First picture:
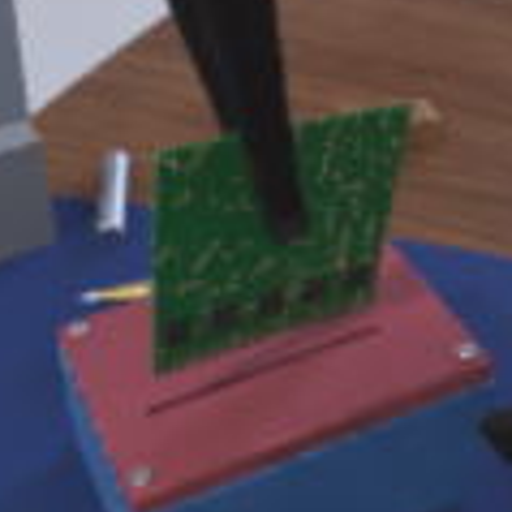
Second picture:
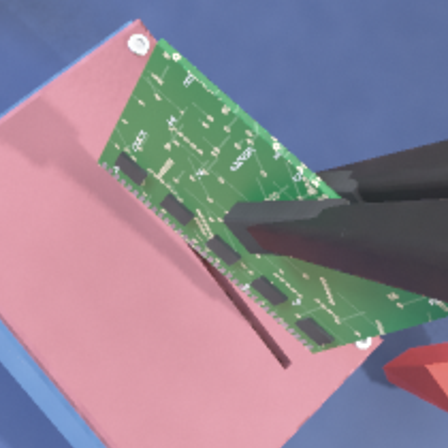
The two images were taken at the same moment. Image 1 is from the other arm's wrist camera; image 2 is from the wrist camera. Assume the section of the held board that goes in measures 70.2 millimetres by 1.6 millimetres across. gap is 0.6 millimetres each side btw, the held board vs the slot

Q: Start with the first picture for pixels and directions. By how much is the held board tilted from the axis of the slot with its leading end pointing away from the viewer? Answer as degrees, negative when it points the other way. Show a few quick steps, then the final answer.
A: If it were straight, the held board would be seen about 46° from end-on
It's seen about 50° from end-on
Its rear end leans 50 - 46 = 4° away from the viewer, so its leading end points toward the viewer
So: -4
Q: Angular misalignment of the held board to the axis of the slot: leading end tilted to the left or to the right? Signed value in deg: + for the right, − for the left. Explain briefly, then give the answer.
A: Leading end at [267, 339]
50 mm back along its center line: [285, 184]
If it were straight, that would be at [252, 191]
The difference has a component of 33.8 px to the right
At about 4.12 px/mm, that's 33.8 / 4.12 = 8.2 mm
Its rear end leans asin(8.2 / 50) = 9° that way, so its leading end points to the left
So: -9
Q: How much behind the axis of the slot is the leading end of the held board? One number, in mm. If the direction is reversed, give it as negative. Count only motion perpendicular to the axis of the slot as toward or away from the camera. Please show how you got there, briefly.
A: The first picture: leading end at [267, 339], slot at [266, 368]
The second picture: leading end at [207, 256], slot at [205, 259]
Let g be the gap along the axis, d the offset away from the first picture's camera, and s the offset to the right in the first picture
s ≈ 1.2 mm
In the first picture it looks 8.0 mm out along the axis: 0.7 g + 0.71 d = 8.0
In the second picture it looks 0.5 mm out along the axis: 0.38 g - 0.91 d - 0.17 s = 0.5
Solving: g = 8.6 mm, d = 2.8 mm
So: 2.8
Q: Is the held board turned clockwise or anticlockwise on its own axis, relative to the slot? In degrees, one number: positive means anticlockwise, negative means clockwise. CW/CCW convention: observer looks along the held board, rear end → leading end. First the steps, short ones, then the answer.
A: Across its leading end, its midline runs from [157, 376] to [365, 307]
Matched to the slot, that would run from [151, 365] to [373, 316]
So it's rolled about 8° anticlockwise
So: 8
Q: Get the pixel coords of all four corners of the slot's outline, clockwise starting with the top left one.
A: [146, 409], [375, 325], [380, 331], [149, 416]
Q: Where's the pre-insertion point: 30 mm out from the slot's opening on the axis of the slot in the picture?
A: [257, 288]
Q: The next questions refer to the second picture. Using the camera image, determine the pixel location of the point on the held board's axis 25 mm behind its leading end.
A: [238, 232]
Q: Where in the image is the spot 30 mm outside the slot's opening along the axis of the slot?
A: [256, 250]
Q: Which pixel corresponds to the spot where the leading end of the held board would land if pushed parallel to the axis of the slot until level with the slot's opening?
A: [194, 258]
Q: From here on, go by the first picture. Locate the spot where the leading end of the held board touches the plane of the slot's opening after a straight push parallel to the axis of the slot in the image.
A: [269, 361]
